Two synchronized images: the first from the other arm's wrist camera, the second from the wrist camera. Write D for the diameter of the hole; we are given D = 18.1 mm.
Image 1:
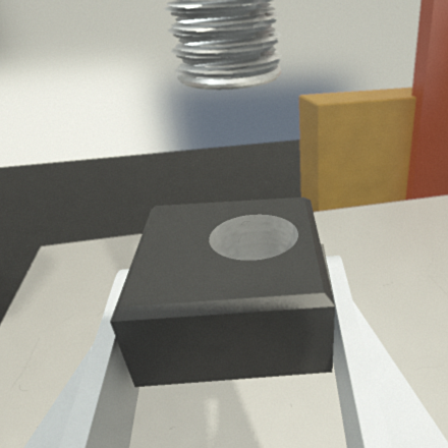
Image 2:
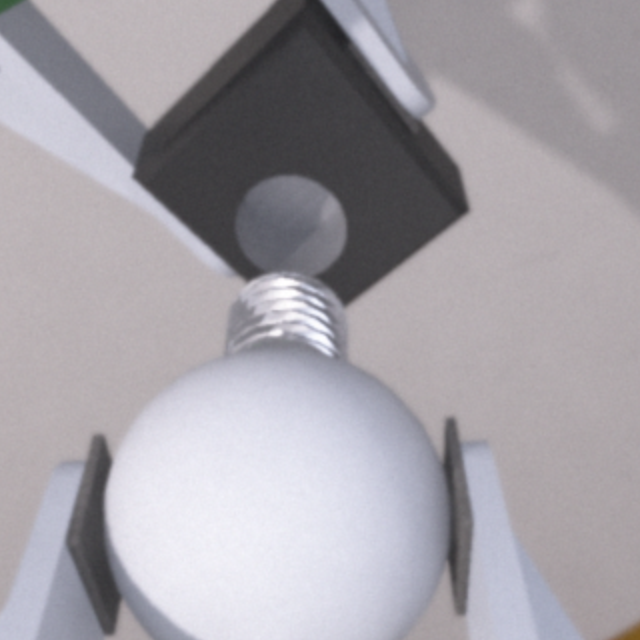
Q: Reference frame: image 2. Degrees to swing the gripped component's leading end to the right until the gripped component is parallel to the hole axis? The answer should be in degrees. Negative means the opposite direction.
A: 0
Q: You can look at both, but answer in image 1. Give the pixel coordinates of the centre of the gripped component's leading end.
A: [230, 77]
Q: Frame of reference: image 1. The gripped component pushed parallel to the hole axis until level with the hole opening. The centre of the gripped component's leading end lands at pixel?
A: [247, 239]
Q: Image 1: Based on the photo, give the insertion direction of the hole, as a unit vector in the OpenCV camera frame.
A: [0.03, 0.77, 0.63]
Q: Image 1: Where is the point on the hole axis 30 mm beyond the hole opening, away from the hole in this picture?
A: [238, 73]
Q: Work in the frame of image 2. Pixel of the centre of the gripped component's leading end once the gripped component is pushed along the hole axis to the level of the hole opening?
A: [291, 219]
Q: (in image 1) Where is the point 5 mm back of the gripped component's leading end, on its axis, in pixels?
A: [226, 41]
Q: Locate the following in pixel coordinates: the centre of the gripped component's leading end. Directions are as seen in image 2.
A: [288, 322]
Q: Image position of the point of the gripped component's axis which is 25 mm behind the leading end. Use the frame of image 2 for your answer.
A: [284, 438]
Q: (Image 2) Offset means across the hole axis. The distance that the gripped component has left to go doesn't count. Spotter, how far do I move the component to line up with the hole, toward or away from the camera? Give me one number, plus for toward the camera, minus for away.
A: -1.8 mm
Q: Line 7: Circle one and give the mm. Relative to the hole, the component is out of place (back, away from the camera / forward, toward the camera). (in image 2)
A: Forward, toward the camera, 1.8 mm
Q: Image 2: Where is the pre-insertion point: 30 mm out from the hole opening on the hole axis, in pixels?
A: [288, 334]
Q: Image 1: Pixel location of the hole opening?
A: [253, 235]
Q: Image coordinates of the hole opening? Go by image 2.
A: [291, 229]
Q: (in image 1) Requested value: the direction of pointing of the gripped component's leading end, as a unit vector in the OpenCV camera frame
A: [0.03, 0.77, 0.63]
